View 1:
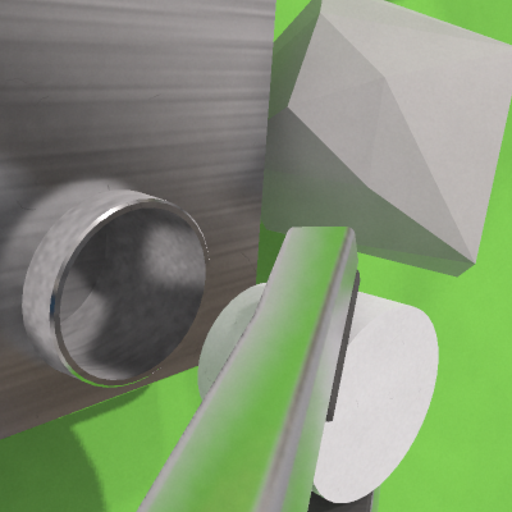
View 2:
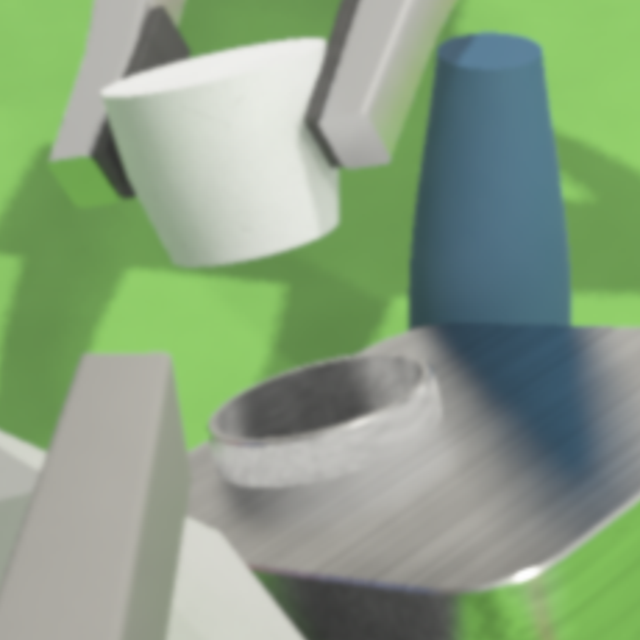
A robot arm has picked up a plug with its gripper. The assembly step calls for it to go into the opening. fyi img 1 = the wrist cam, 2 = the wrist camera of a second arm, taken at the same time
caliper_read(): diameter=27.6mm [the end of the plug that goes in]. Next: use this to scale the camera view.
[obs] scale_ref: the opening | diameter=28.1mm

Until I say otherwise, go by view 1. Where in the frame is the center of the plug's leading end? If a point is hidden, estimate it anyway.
[254, 351]
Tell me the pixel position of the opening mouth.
[138, 294]
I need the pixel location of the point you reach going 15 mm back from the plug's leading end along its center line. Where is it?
[332, 385]
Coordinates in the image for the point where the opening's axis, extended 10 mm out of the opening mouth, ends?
[186, 312]
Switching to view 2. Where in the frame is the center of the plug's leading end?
[255, 240]
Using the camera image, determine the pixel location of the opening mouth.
[319, 395]
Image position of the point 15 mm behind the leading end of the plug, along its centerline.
[228, 129]
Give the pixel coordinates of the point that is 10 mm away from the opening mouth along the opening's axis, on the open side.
[301, 325]
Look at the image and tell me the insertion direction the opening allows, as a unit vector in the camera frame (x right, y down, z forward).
[0.22, 0.95, 0.22]
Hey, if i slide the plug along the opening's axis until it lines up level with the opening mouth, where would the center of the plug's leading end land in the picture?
[296, 398]
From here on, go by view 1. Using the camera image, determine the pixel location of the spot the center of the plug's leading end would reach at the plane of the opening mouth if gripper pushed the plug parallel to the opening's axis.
[145, 310]
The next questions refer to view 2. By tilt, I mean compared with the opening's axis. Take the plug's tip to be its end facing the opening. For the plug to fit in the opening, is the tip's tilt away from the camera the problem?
No
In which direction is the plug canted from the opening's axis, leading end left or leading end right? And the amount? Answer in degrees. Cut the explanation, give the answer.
1.1° left
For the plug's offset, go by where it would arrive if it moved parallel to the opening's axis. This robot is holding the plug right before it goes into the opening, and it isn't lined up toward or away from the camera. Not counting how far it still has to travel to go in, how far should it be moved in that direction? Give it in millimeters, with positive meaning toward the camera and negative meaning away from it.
+1.3 mm
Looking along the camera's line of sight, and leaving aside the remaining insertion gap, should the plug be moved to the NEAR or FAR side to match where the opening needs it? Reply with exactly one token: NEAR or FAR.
NEAR
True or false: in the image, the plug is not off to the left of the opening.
False
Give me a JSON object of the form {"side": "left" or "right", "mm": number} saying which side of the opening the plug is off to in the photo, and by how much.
{"side": "left", "mm": 3.0}
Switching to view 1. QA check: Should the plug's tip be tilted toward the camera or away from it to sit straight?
The tip should be tilted 1.5° toward the camera.
